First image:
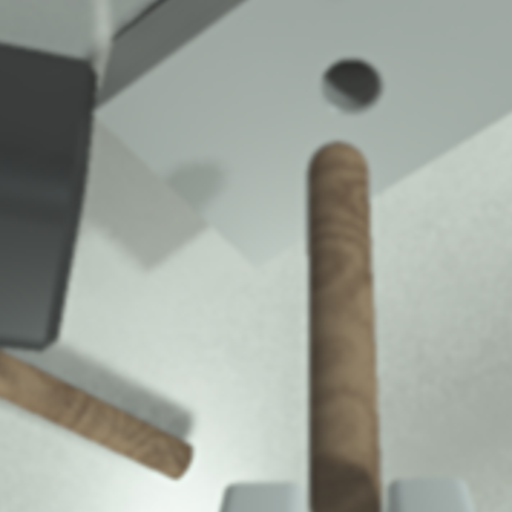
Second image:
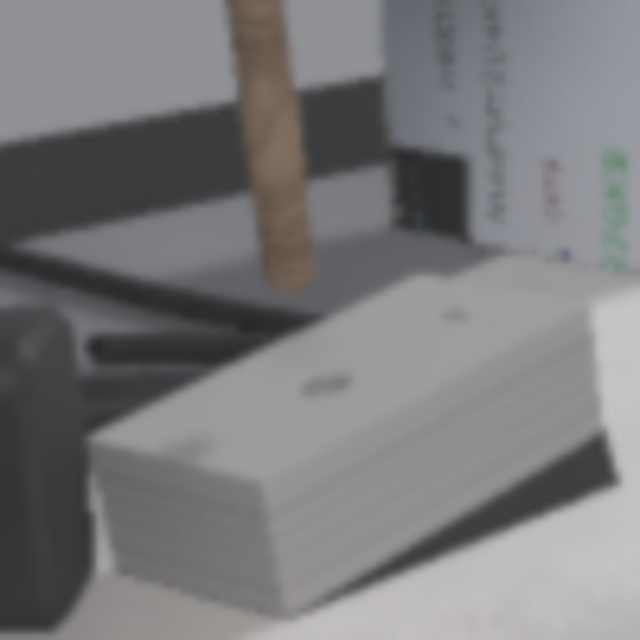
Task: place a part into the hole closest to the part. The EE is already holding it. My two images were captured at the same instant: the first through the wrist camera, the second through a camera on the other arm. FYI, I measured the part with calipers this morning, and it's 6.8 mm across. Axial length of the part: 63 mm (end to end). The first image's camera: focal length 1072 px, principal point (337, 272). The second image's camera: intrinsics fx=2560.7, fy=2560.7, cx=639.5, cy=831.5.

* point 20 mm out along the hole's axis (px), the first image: (357, 182)
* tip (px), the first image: (337, 148)
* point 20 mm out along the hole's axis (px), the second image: (298, 234)
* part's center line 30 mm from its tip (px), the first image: (343, 399)
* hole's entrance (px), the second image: (322, 383)
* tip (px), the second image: (291, 287)
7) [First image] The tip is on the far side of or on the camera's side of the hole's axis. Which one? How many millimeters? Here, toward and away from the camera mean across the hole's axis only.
camera's side, 0.2 mm
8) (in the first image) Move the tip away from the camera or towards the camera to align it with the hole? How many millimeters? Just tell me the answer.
away, 0.2 mm
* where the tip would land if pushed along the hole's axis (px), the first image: (334, 86)
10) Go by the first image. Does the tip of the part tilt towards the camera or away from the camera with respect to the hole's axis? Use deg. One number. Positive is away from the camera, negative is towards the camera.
-20
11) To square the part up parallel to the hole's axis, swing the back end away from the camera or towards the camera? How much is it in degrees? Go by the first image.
towards, 20°
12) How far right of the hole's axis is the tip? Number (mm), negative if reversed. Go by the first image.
-2.0
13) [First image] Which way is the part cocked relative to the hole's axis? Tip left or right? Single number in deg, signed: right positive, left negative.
2
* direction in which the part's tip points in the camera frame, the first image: [-0.02, -0.87, 0.50]
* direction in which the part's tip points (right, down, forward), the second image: [0.00, 0.63, 0.78]
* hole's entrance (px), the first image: (350, 86)
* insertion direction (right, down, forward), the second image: [0.09, 0.85, 0.52]
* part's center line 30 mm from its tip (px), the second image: (265, 85)
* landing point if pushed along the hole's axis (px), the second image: (307, 386)
